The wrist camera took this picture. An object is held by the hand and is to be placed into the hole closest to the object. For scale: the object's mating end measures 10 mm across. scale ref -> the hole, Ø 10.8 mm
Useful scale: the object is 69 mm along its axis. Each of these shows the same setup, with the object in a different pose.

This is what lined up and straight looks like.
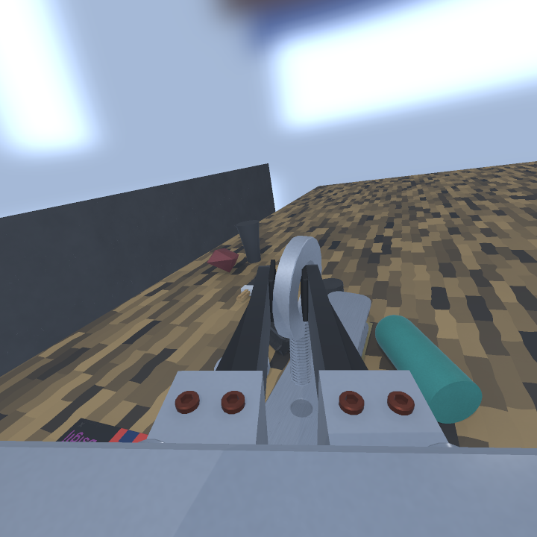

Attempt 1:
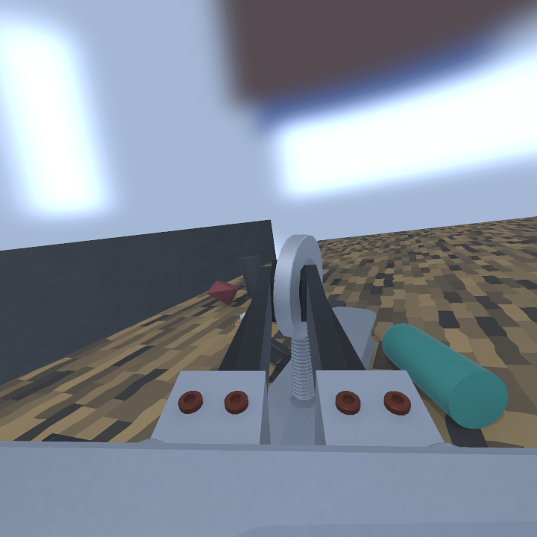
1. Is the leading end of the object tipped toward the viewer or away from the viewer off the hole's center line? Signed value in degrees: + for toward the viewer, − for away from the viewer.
0

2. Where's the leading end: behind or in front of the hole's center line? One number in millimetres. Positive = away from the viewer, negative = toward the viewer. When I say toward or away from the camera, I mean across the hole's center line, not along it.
0
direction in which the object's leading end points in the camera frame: [0.04, 0.98, 0.20]

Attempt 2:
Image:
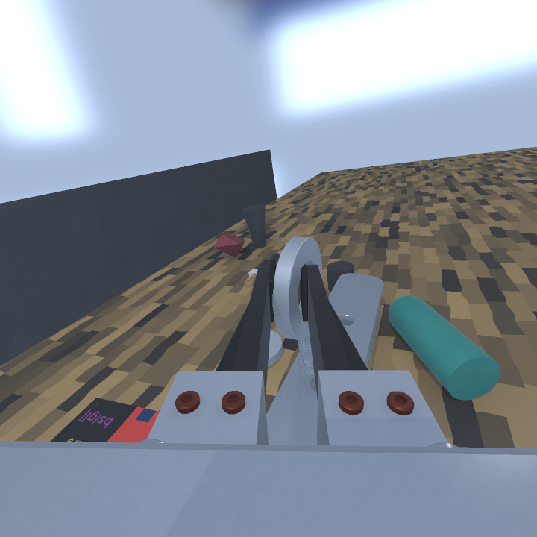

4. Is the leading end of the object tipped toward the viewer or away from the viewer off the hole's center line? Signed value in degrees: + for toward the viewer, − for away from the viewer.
-7

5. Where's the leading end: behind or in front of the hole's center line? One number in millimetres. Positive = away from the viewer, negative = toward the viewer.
+2
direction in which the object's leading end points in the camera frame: [0.17, 0.84, 0.51]

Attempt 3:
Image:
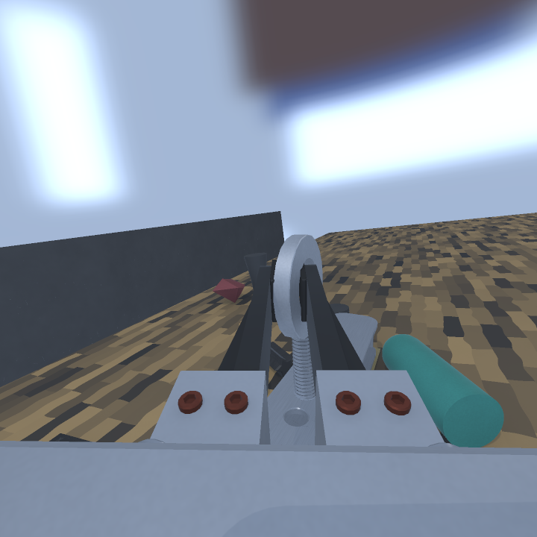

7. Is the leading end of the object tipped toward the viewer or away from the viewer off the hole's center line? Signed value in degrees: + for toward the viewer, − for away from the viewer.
+3

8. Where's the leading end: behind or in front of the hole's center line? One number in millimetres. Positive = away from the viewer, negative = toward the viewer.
0
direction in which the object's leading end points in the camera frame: [0.06, 0.98, 0.19]

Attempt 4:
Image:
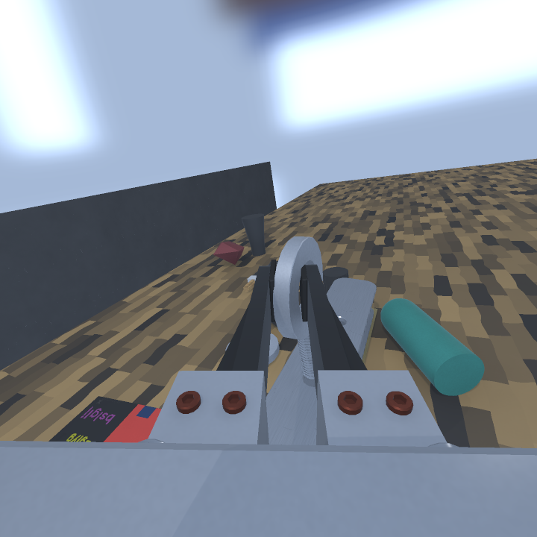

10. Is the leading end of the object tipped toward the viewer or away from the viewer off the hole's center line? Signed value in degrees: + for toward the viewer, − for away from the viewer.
-5

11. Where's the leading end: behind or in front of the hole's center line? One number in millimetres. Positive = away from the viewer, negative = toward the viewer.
-8
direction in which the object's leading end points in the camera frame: [0.16, 0.87, 0.46]

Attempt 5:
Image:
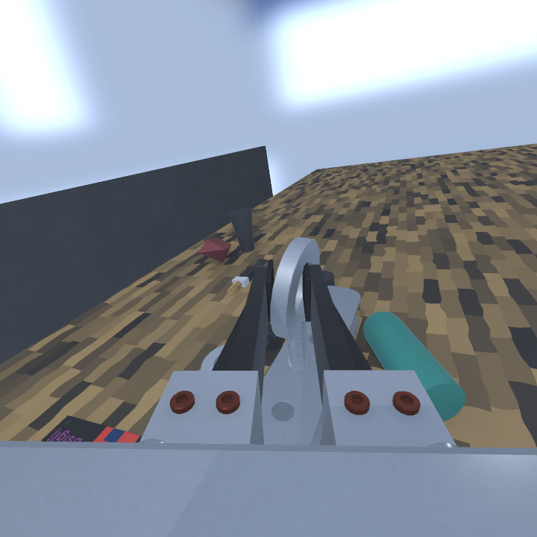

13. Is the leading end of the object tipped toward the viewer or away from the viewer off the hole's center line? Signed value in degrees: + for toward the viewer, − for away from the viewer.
-8

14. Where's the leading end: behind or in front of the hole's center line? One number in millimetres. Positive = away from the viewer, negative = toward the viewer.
+13
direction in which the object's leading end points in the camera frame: [0.06, 0.82, 0.57]

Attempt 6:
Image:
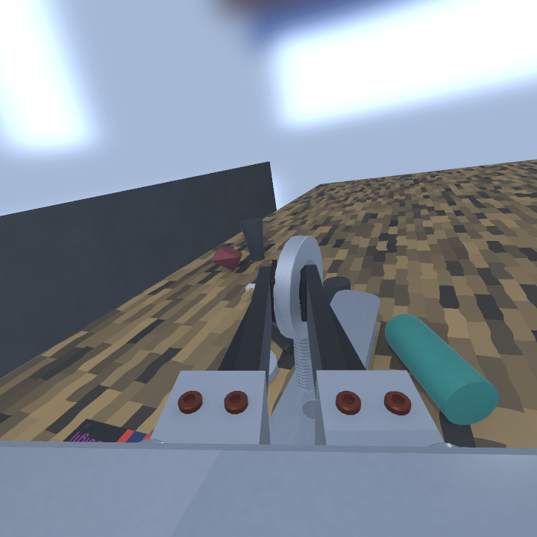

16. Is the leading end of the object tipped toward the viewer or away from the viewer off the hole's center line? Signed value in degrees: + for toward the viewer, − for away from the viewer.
+5

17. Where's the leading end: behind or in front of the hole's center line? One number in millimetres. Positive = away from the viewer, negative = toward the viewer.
-2
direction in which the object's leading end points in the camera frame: [0.09, 0.95, 0.31]

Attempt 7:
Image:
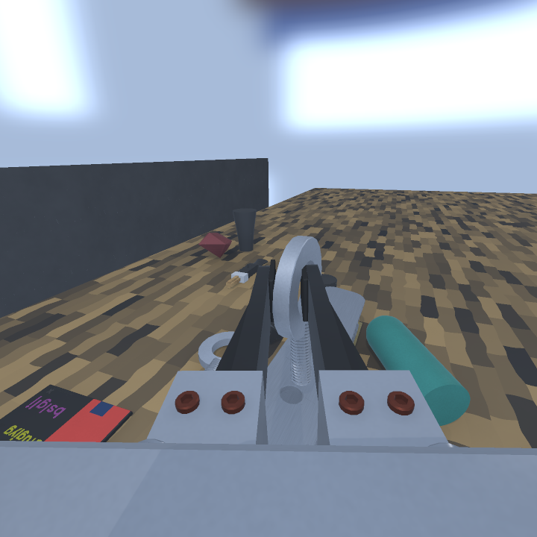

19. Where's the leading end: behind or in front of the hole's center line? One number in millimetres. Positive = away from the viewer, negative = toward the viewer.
+2
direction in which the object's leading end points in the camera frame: [0.05, 0.92, 0.40]
